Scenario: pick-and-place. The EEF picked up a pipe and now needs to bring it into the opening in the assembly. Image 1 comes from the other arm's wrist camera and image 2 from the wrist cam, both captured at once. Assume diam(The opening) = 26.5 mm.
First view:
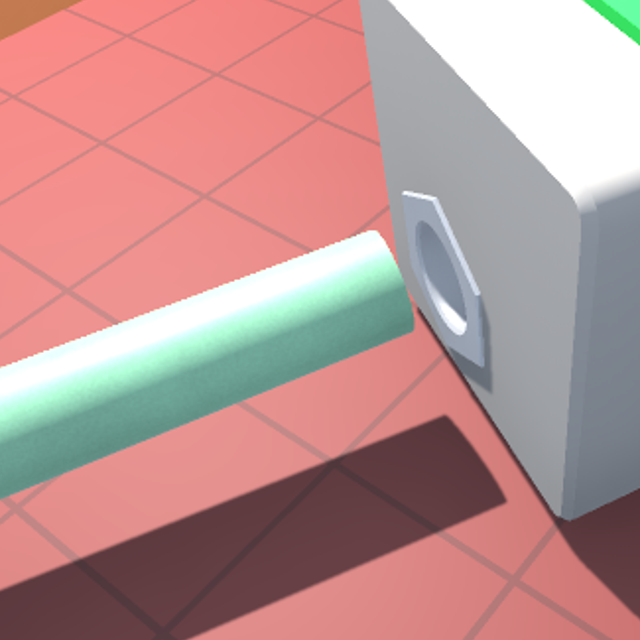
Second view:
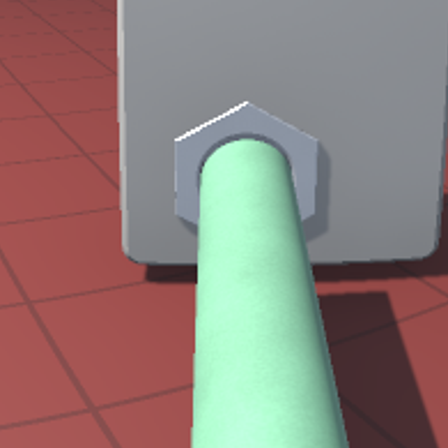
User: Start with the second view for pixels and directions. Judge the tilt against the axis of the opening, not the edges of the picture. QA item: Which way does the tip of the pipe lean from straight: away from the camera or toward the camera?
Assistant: The tip leans 1.8° toward the camera.
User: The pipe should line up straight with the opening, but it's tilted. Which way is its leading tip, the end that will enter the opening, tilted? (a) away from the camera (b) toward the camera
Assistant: b
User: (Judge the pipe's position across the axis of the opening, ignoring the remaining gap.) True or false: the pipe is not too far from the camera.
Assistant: True
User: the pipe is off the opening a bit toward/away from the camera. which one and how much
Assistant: toward, 4.1 mm
